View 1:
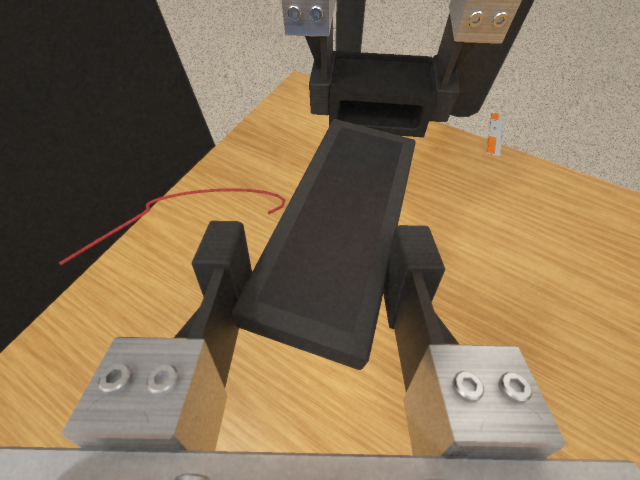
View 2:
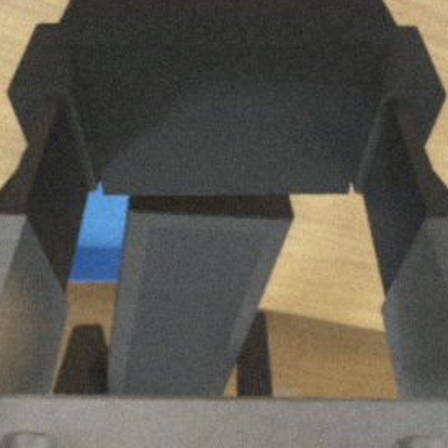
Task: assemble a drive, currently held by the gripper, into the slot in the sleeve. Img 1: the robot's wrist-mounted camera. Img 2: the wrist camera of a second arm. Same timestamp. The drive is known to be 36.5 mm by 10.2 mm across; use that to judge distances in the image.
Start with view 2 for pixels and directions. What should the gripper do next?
Swing the drive's back end 10.7° right, pivoting on its tip. Twist it 4.6° counterclockwise, as seen from its back end. Move the drive 2.7 mm right and 2.5 mm to the near side. Then push it straight in.

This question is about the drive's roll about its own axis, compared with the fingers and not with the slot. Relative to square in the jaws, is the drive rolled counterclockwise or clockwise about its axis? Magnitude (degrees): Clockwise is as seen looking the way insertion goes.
Clockwise, 4.2°
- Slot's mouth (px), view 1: (379, 115)
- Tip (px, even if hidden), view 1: (371, 138)
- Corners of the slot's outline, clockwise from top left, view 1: (338, 100), (424, 106), (417, 129), (337, 123)
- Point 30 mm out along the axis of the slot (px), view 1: (378, 157)
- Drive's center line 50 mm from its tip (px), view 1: (341, 221)
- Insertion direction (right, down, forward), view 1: [0.12, -0.79, 0.60]
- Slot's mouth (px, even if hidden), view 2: (225, 157)
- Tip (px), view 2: (212, 196)
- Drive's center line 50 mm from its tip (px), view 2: (181, 318)
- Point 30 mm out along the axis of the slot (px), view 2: (225, 248)
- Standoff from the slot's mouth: 14.6 mm
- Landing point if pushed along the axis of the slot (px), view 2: (212, 148)
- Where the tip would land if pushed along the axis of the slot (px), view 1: (372, 119)

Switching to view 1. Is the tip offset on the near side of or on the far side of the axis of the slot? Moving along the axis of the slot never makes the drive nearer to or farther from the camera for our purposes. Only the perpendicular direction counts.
Far side
